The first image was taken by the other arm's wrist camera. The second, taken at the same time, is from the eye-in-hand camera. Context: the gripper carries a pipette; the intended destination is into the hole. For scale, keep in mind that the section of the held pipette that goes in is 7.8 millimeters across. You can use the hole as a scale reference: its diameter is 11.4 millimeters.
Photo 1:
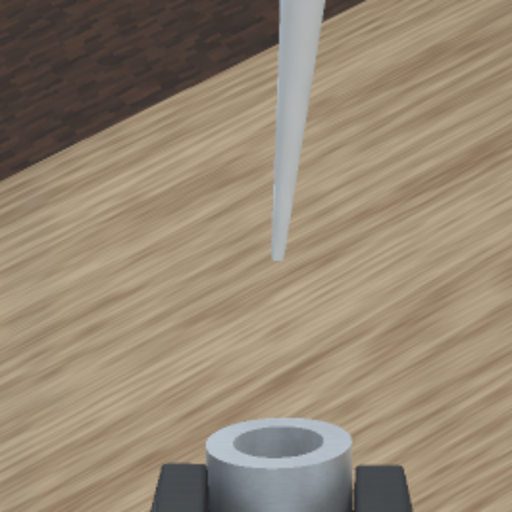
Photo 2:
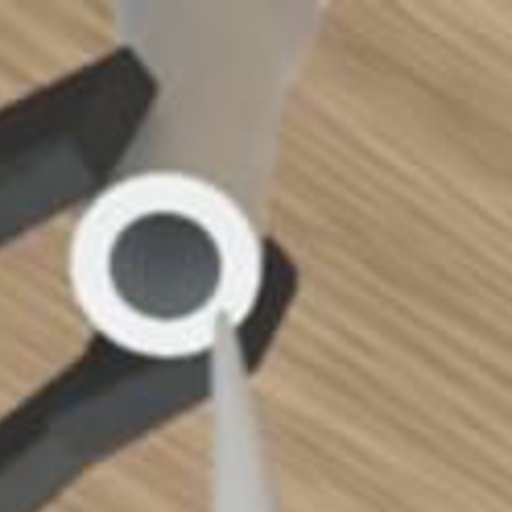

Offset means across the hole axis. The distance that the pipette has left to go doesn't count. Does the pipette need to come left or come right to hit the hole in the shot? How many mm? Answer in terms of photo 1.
Left, 0.7 mm
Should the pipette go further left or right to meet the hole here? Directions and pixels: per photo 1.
left
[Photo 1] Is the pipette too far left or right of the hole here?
right
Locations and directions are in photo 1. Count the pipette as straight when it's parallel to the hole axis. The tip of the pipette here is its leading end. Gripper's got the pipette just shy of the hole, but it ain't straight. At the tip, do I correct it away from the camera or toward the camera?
Away
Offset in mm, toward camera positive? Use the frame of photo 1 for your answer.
-8.2 mm
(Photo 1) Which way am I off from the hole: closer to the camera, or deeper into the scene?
Deeper into the scene.
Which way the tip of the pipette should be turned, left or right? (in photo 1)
It should be turned to the right.
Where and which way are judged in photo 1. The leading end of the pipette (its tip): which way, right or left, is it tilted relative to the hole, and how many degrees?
Left, 8°
